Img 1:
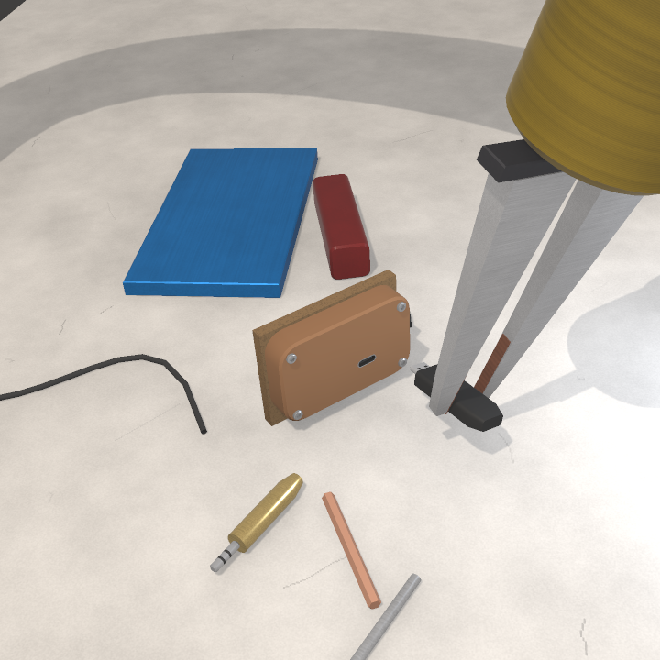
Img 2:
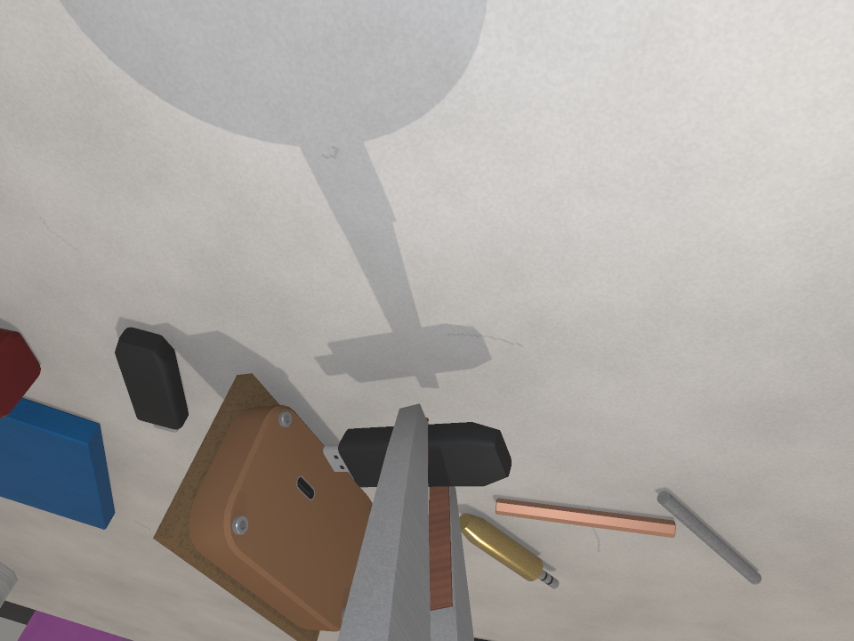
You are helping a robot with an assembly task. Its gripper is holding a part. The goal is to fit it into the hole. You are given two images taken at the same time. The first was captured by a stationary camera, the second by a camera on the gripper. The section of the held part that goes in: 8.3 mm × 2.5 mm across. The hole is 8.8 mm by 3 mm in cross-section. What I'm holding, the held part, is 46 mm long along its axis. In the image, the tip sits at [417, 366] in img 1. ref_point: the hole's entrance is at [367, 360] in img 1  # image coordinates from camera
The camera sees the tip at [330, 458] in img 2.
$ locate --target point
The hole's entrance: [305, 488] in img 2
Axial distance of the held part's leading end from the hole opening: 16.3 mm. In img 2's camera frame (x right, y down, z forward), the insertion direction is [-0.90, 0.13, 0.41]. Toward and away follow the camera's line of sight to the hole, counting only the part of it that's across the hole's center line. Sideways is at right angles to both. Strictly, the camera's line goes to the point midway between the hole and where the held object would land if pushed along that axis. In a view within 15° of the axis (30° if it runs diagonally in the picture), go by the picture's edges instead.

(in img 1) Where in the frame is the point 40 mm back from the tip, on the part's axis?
[481, 414]
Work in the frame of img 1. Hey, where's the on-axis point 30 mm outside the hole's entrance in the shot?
[410, 397]
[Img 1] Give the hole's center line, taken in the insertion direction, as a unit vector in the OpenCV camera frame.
[-0.56, -0.48, 0.68]
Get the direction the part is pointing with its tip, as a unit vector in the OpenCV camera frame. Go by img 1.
[-0.57, -0.45, 0.69]
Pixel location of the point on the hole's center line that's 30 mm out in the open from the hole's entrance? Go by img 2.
[401, 485]
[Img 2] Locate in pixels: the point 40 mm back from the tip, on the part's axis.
[477, 454]
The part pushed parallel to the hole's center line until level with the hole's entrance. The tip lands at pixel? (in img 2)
[278, 461]
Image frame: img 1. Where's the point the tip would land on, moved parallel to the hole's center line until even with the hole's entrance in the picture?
[393, 347]
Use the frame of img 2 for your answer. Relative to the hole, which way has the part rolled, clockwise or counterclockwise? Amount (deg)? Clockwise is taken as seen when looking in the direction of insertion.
clockwise, 11 degrees
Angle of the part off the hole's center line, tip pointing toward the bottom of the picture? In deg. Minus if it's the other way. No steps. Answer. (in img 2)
-1
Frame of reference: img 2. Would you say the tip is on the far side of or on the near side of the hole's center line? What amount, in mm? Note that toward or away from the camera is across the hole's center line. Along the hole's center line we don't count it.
near side, 12.3 mm
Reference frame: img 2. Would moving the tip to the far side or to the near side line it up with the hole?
far side
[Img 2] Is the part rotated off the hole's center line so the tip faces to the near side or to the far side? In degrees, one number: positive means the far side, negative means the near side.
+1
